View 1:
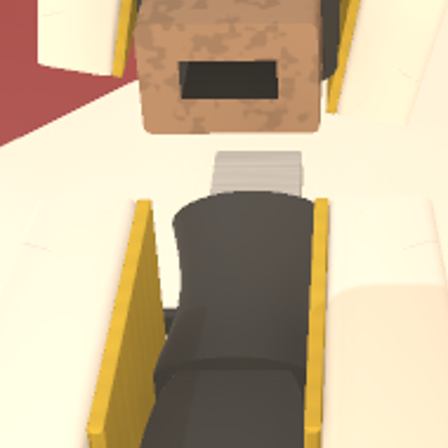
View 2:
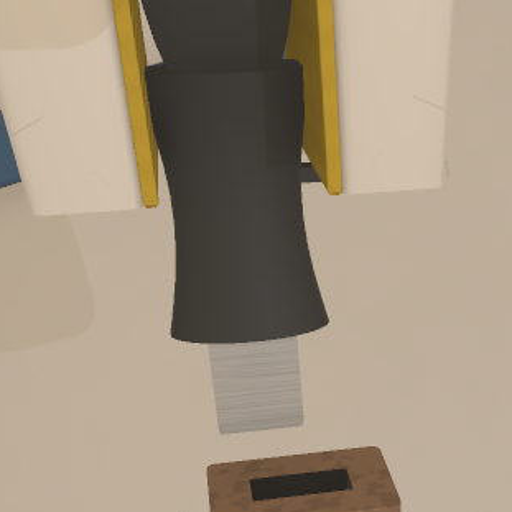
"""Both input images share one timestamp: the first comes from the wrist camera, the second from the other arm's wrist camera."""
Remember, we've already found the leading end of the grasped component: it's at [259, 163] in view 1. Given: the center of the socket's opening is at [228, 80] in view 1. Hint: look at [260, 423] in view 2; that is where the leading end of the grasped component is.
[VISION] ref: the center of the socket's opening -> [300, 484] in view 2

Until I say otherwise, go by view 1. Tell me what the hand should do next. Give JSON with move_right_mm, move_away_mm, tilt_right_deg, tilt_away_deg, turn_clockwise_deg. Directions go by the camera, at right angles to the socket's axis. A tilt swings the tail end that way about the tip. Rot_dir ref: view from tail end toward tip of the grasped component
{"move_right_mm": -3.6, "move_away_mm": -6.4, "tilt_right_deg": 0, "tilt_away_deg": 0, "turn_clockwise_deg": 0}
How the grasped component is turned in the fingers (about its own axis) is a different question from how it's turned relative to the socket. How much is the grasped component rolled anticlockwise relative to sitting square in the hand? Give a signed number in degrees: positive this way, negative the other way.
0
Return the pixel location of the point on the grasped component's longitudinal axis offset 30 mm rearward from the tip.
[235, 395]
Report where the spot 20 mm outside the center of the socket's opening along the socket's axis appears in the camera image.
[208, 212]
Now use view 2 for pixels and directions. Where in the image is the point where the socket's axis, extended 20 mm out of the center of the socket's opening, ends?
[281, 256]
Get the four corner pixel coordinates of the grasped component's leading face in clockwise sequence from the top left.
[217, 421], [300, 412], [304, 426], [219, 435]
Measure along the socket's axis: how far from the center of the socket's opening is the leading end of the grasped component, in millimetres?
3 mm
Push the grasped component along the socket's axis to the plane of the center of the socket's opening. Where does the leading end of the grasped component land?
[263, 451]
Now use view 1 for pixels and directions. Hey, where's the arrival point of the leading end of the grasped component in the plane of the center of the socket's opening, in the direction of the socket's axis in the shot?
[261, 146]
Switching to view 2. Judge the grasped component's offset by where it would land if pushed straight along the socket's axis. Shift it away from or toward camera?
Toward
